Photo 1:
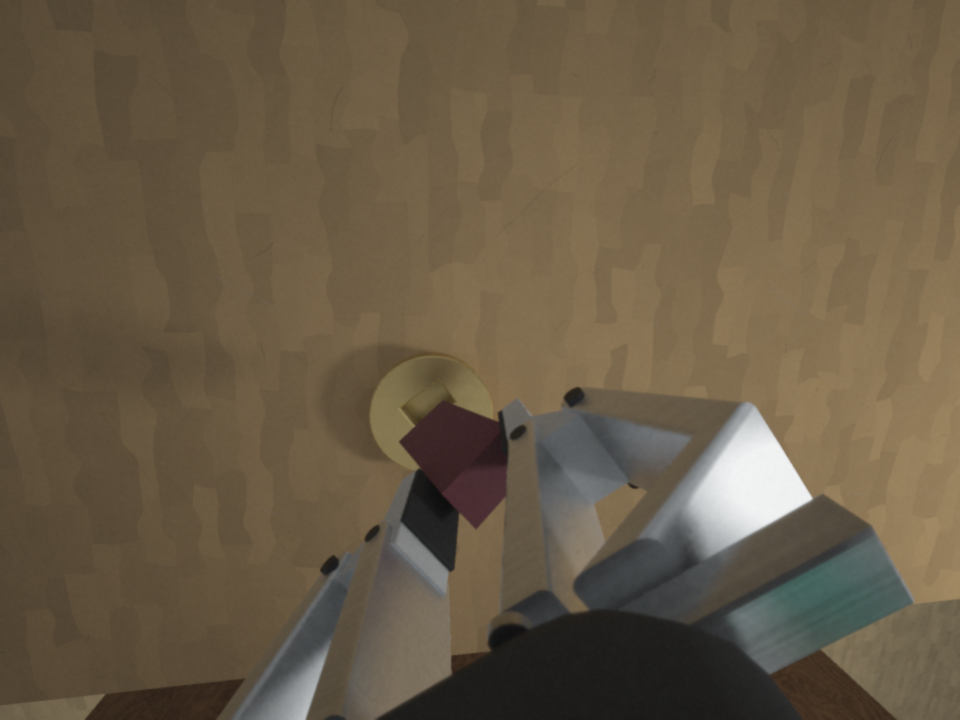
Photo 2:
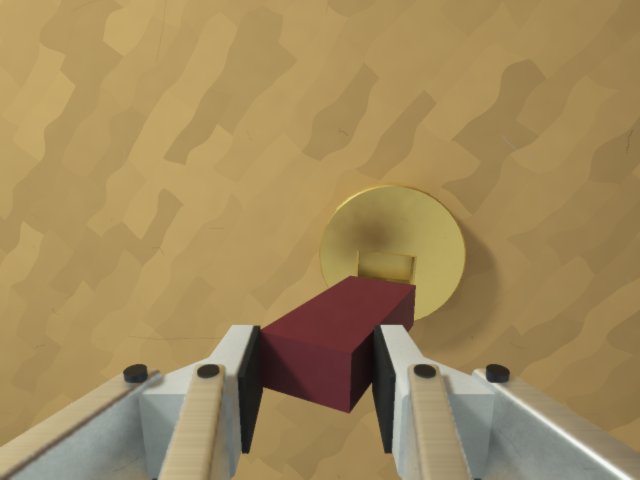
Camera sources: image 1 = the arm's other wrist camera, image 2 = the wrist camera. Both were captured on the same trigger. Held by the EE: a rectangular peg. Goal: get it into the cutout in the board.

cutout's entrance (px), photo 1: (427, 405)
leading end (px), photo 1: (432, 432)
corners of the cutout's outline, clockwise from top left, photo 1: (399, 408), (438, 380), (455, 402), (417, 429)
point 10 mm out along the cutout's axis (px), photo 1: (427, 410)
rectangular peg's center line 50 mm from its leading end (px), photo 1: (473, 462)
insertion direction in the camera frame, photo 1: [-0.13, -0.18, 0.98]
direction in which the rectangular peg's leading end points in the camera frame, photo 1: [-0.40, -0.01, 0.92]
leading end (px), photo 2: (380, 299)
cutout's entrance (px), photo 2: (385, 270)
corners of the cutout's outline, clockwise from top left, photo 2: (359, 252), (414, 257), (411, 289), (356, 283)
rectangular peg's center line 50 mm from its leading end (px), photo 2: (326, 348)
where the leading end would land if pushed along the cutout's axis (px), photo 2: (380, 268)
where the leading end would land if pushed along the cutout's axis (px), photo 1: (432, 404)
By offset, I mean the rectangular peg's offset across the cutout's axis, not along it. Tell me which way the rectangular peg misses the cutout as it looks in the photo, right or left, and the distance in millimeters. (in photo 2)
Left, 2 millimeters
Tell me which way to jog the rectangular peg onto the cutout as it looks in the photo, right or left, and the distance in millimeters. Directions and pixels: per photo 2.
Right, 2 millimeters
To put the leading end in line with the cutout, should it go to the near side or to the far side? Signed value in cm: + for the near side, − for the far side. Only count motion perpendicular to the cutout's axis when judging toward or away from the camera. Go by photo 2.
-0.2
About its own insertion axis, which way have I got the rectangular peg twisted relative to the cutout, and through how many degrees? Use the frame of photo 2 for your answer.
Counterclockwise, through 2.8 degrees.
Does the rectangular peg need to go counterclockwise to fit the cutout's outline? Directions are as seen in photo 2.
No
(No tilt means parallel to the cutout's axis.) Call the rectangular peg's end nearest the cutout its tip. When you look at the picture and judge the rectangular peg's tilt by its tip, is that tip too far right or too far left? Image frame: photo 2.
The tip is too far right.
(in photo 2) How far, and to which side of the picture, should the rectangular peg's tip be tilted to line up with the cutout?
18.3° to the left
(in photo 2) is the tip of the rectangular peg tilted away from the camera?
yes
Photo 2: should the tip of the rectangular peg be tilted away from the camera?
no
